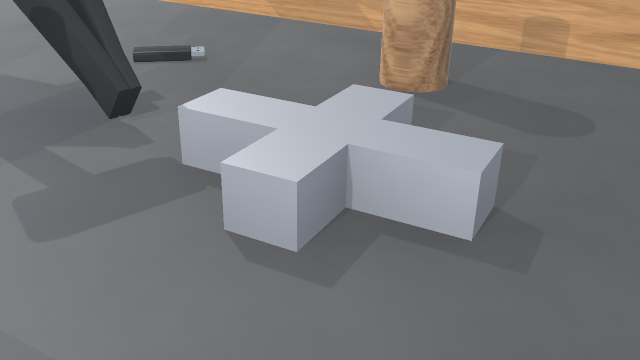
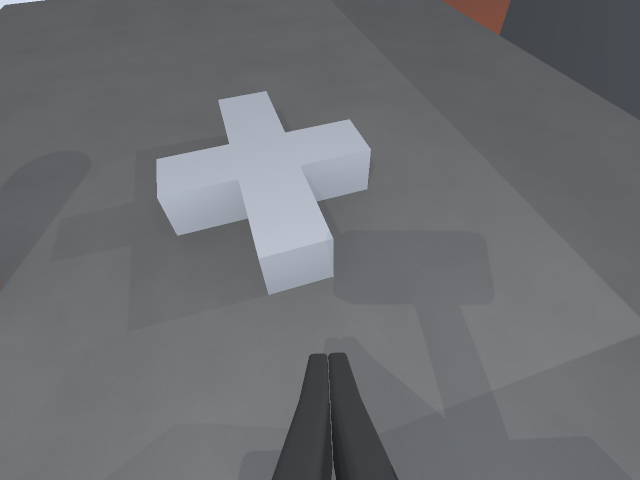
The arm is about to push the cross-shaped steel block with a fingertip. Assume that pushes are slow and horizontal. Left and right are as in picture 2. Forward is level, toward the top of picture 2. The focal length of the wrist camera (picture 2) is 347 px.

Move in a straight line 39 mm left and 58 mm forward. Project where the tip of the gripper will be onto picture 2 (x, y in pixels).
[235, 248]

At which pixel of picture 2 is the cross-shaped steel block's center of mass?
[267, 174]

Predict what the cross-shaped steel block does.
It slides, and turns clockwise by about 10° (seen from above).

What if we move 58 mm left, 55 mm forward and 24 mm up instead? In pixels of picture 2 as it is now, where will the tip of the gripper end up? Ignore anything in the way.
[170, 215]

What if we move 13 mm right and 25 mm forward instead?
[363, 314]

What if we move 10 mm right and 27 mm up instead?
[366, 350]
